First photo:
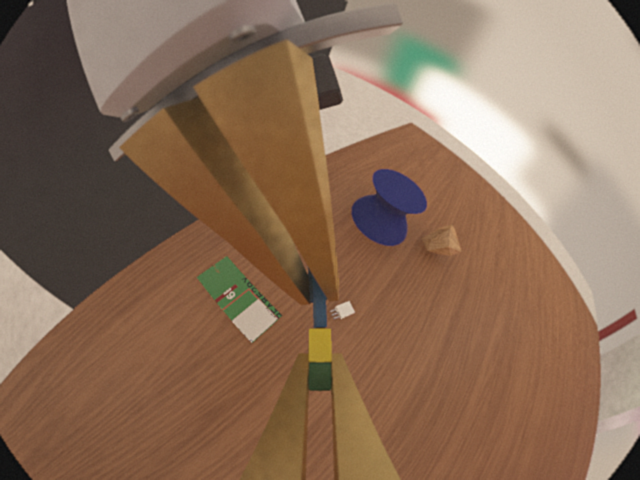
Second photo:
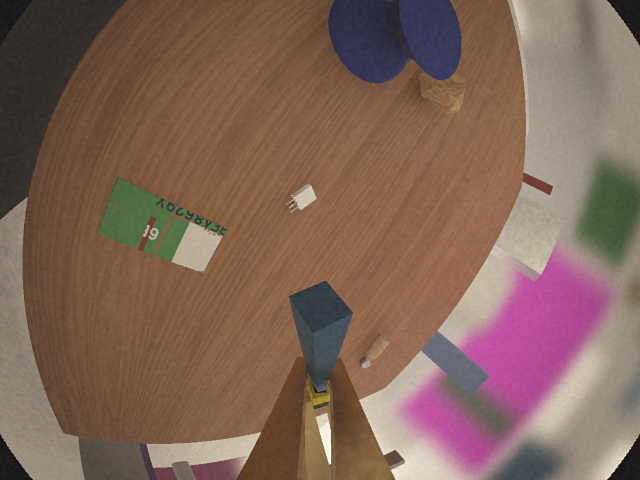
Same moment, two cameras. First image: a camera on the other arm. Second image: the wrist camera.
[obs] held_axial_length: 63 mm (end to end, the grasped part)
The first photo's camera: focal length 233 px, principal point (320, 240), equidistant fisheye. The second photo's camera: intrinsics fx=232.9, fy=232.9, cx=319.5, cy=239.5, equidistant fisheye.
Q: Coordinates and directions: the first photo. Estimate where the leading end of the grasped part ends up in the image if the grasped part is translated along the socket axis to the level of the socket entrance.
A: (319, 330)
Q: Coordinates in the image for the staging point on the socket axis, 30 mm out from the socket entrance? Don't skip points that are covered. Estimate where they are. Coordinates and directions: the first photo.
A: (319, 265)
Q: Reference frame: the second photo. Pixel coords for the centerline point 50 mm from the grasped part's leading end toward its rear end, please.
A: (319, 331)
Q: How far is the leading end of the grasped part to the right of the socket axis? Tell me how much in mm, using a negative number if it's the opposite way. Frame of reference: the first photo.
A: 0
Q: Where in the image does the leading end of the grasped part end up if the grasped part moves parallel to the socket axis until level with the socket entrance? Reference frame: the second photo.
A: (318, 385)
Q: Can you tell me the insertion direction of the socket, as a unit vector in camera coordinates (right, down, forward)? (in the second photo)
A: [-0.05, 0.80, 0.59]
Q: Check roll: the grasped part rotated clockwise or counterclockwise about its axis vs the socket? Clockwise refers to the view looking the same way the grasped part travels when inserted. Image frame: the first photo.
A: Counterclockwise
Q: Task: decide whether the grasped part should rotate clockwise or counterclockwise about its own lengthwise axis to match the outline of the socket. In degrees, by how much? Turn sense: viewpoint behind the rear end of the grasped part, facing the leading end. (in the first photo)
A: Clockwise, 13.0°
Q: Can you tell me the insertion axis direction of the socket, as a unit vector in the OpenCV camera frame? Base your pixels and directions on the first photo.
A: [0.00, 0.85, -0.53]
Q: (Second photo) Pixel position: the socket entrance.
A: (318, 385)
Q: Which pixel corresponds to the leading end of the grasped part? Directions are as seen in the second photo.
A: (318, 385)
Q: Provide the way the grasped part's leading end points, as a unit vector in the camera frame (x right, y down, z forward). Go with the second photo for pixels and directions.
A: [-0.01, 0.80, 0.60]
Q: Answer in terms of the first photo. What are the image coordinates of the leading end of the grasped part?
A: (319, 328)
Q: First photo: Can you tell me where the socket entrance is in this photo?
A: (319, 330)
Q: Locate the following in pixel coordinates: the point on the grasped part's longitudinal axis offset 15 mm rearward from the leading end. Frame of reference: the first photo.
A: (318, 294)
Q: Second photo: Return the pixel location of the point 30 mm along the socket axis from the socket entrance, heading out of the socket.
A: (321, 359)
